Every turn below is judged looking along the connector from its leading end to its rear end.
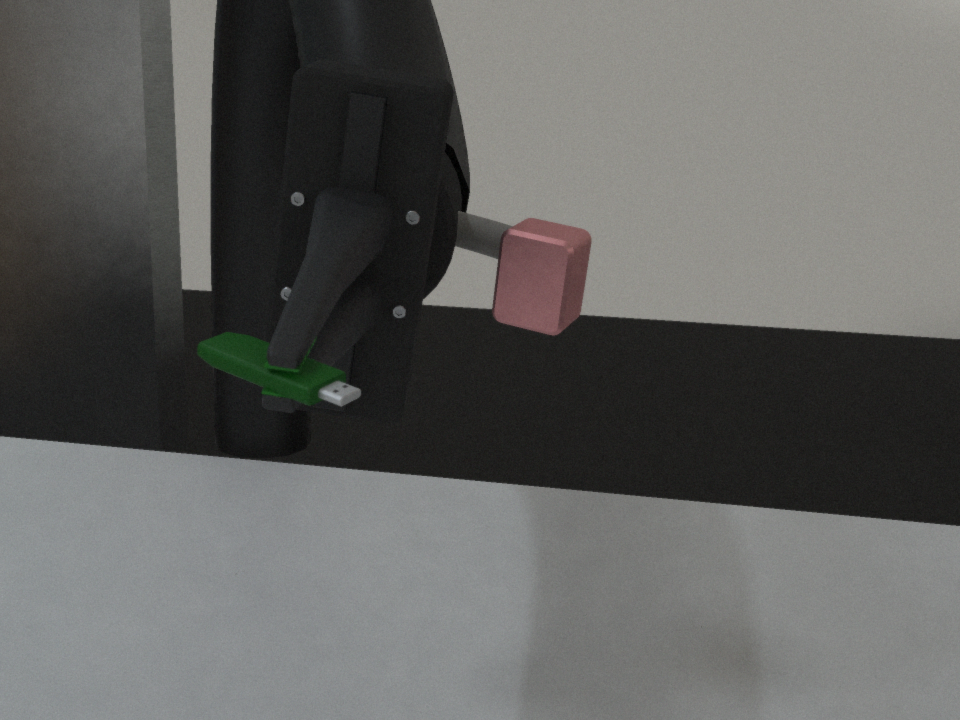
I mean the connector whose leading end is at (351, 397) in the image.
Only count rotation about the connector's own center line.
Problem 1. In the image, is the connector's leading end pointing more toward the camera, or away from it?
toward
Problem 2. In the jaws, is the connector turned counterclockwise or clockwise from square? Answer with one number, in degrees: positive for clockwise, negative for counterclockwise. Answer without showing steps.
-5
